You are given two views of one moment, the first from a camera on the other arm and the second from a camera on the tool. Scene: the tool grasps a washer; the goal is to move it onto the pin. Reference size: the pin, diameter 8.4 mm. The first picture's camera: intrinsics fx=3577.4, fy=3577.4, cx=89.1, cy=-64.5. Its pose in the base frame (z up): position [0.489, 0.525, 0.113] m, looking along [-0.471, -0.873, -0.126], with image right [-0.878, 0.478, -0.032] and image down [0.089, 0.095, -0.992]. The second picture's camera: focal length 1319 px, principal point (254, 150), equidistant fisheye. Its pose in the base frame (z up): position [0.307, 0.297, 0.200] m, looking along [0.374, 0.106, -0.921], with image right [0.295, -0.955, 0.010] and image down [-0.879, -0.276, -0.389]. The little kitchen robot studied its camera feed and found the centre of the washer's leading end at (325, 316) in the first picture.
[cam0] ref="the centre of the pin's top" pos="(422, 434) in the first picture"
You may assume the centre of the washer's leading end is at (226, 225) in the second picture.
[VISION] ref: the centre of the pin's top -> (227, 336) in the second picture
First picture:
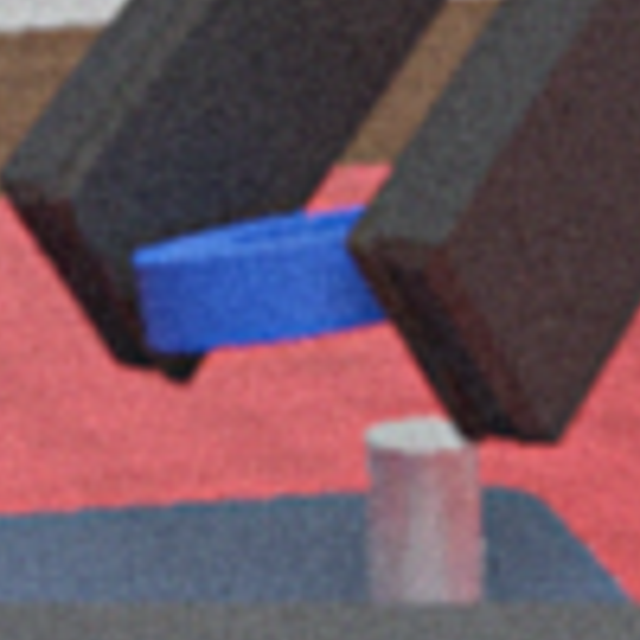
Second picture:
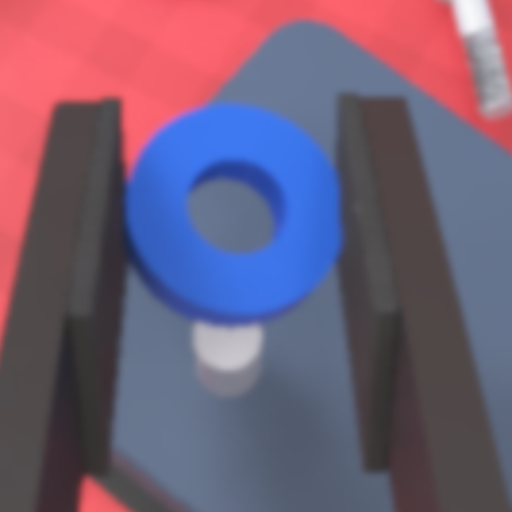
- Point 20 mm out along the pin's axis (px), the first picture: (416, 167)
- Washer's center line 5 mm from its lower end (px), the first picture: (312, 247)
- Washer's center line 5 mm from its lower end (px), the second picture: (234, 210)
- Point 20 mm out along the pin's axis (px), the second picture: (225, 289)
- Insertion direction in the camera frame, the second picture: [-0.01, 0.39, 0.92]
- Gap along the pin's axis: 10.9 mm
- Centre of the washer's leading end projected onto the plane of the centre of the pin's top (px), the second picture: (227, 254)
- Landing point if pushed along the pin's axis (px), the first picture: (328, 466)
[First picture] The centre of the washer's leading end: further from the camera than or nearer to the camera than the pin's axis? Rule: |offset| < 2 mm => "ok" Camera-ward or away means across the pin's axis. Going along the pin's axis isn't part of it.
Nearer
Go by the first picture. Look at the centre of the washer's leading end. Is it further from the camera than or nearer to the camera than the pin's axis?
Nearer
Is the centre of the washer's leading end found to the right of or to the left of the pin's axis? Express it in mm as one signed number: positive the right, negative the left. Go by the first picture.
-6.8
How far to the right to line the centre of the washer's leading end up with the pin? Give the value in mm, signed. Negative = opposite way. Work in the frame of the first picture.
6.8
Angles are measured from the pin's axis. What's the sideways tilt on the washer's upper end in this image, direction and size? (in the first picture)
Left, 9°
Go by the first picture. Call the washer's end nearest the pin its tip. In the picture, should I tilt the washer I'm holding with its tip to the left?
Yes
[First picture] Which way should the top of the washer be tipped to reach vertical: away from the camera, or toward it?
toward
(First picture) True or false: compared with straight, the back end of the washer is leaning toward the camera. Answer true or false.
false
